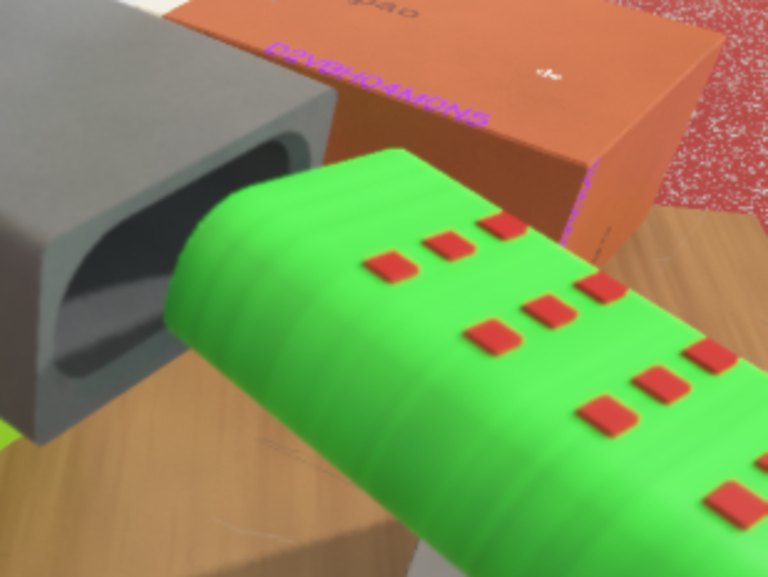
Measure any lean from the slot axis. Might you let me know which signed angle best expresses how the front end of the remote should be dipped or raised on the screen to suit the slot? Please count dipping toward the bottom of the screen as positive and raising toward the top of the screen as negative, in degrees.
+8°
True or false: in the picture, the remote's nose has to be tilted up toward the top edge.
False
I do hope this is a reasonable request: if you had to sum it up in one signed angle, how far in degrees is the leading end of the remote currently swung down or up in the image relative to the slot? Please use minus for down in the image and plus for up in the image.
+8°
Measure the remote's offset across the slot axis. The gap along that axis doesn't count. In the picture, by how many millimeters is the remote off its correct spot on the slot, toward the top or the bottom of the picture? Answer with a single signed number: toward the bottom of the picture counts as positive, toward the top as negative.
-8 mm
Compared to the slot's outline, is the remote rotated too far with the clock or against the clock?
with
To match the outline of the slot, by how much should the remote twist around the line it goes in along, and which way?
Anticlockwise, 9°.
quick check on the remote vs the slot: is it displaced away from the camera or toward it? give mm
away from the camera, 6 mm
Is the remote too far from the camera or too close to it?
Too far from the camera, by 6 mm.
